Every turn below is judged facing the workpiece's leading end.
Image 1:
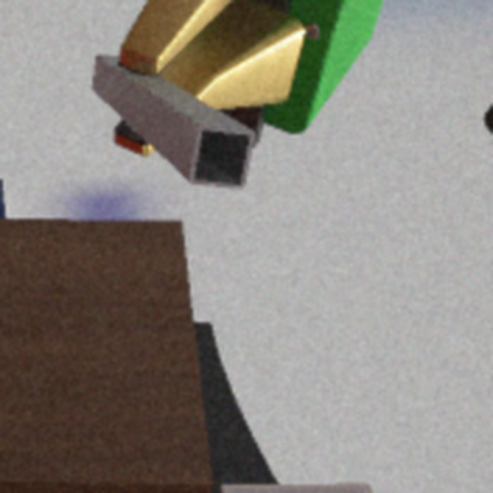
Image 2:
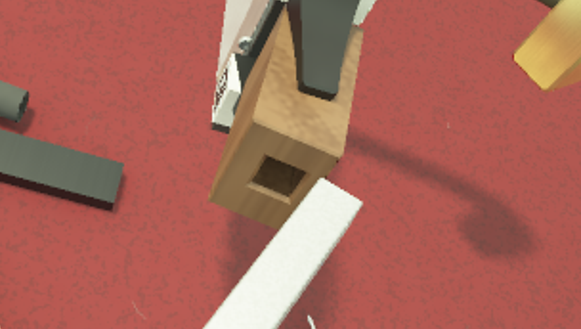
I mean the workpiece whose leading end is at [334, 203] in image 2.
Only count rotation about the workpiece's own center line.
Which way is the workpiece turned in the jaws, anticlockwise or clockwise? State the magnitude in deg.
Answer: 11° clockwise
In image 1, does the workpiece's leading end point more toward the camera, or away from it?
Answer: Toward
